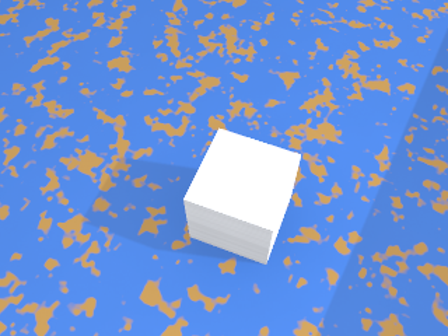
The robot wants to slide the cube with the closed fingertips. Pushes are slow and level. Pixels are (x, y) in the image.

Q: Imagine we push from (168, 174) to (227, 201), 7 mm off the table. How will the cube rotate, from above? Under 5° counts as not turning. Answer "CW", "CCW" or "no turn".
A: no turn
